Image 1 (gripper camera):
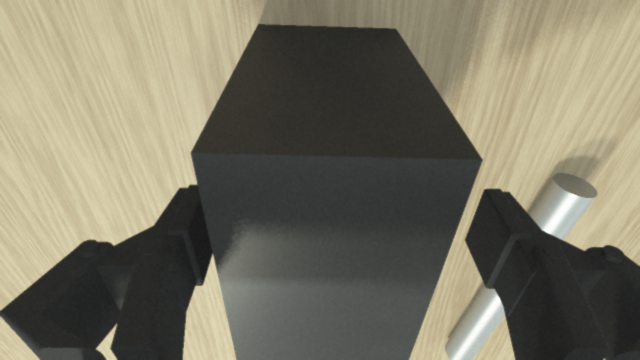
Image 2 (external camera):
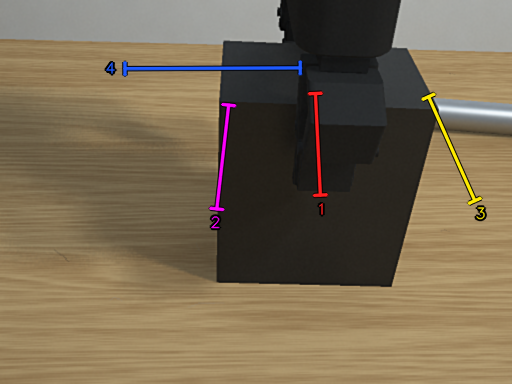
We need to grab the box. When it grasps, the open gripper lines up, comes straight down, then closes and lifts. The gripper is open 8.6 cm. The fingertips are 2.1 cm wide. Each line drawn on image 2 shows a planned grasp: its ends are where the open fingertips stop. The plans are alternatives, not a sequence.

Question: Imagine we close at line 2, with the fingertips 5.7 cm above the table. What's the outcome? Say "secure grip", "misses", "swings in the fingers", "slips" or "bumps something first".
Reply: secure grip

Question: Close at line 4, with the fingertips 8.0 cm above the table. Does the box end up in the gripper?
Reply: No

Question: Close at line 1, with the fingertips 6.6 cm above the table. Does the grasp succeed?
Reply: Yes
